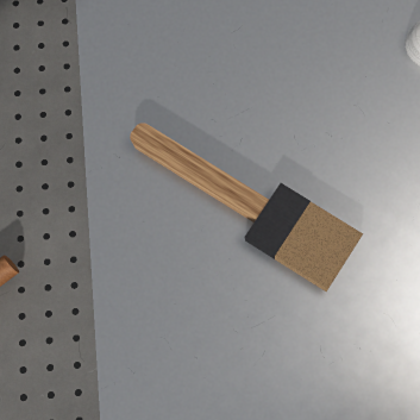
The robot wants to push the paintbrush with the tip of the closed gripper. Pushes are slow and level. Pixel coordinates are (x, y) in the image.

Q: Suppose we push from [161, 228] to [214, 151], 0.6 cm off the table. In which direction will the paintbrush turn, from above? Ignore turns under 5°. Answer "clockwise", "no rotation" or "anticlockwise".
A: clockwise
